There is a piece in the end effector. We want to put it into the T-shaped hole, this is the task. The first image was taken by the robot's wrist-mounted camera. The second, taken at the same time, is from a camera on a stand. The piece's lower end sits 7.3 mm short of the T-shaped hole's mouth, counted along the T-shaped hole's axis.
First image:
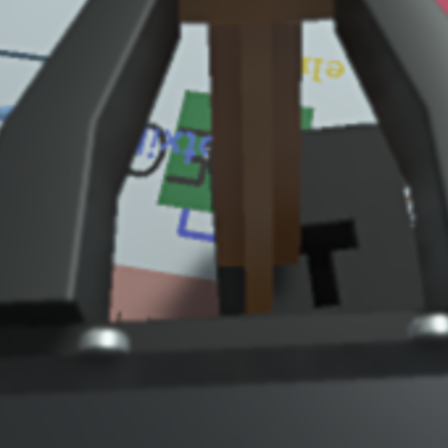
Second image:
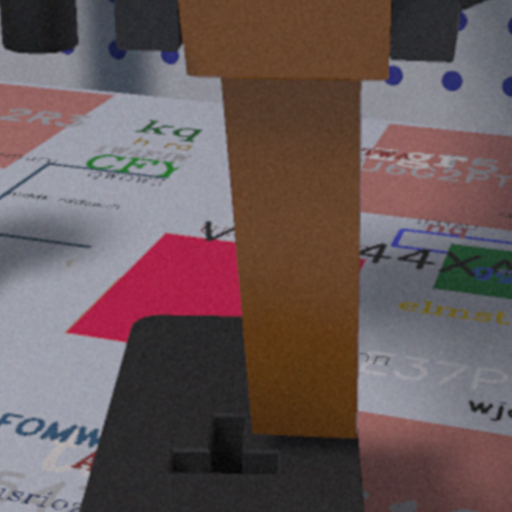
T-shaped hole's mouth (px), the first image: (320, 263)
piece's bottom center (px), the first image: (258, 276)
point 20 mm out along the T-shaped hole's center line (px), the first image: (323, 225)
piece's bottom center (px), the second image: (308, 395)
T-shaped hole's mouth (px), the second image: (227, 442)
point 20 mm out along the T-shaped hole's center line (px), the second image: (226, 339)
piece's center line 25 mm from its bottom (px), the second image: (304, 292)
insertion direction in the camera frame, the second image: [-0.02, 0.91, 0.42]
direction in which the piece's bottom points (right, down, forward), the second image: [0.03, 0.72, 0.69]
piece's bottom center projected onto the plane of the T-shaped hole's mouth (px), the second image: (307, 431)
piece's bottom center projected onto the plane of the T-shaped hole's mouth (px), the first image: (259, 288)

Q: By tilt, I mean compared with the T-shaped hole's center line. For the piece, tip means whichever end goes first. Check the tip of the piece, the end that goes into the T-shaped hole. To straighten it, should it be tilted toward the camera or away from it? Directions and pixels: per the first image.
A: Away from it

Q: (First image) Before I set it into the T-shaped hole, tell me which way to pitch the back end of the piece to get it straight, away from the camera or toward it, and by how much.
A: Toward the camera by 19°

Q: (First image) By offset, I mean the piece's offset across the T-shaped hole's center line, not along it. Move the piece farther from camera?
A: Yes

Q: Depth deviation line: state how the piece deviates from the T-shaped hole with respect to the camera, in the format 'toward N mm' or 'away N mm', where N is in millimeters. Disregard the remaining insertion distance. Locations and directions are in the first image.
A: toward 5.6 mm

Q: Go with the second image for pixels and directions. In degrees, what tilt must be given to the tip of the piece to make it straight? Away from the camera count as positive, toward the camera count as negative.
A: -19°

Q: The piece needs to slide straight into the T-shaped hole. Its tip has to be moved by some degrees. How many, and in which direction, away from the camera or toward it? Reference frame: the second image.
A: 19 degrees, toward the camera.
